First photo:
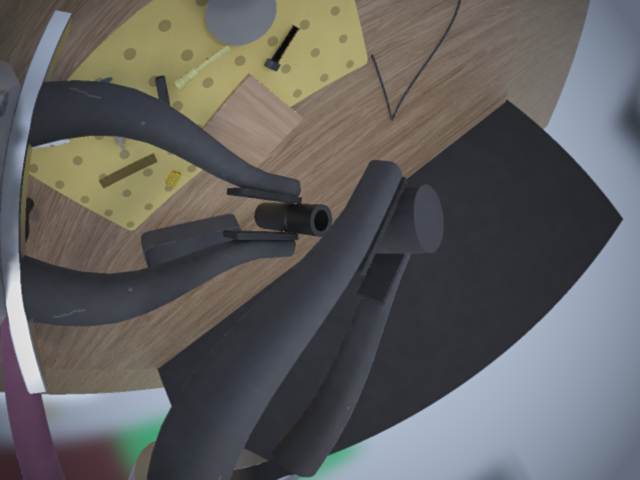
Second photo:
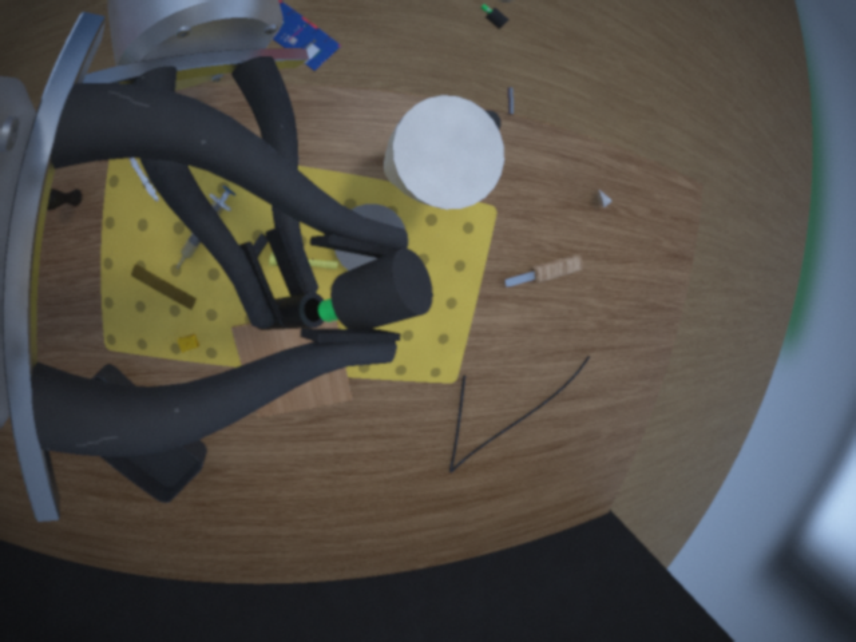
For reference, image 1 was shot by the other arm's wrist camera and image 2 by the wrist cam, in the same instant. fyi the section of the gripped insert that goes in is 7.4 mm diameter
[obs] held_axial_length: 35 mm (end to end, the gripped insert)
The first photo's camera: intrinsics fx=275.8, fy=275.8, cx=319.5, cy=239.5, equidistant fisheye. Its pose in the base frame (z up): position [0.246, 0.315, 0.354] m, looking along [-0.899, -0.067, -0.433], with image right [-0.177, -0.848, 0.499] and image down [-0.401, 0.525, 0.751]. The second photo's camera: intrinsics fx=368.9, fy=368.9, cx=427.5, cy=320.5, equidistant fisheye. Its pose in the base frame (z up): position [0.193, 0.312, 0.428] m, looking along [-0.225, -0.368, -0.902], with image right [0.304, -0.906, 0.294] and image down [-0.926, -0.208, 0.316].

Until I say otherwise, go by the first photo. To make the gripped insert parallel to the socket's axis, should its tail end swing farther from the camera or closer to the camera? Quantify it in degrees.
farther, 7 deg
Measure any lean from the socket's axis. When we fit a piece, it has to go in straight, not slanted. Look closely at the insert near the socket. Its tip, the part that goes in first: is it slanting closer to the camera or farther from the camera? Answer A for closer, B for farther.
B
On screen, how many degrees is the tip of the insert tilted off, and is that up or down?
8°, down
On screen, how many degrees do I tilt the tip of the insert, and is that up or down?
8°, up
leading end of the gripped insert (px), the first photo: (340, 226)
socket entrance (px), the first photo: (321, 220)
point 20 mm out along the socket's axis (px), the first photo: (367, 225)
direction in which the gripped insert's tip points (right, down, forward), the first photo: [-0.66, 0.03, 0.75]
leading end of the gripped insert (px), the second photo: (326, 311)
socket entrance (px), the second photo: (313, 310)
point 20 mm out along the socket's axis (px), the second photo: (353, 305)
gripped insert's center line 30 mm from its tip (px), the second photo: (399, 286)
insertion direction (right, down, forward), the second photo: [-0.82, 0.04, 0.57]
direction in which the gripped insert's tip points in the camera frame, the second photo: [-0.84, 0.22, 0.50]
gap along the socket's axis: 8.6 mm
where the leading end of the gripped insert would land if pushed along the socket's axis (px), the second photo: (311, 313)
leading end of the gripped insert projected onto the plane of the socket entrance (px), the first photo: (322, 224)
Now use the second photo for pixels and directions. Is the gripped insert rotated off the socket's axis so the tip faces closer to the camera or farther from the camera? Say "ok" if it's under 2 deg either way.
closer
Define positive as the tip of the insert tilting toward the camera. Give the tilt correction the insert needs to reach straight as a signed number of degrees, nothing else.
-5
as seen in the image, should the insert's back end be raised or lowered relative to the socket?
it should be lowered.
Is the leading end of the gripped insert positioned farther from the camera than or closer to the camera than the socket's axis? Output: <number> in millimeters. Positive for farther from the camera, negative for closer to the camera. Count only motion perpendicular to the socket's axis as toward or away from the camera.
-1.2
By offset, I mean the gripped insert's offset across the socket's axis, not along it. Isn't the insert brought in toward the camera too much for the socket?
Yes
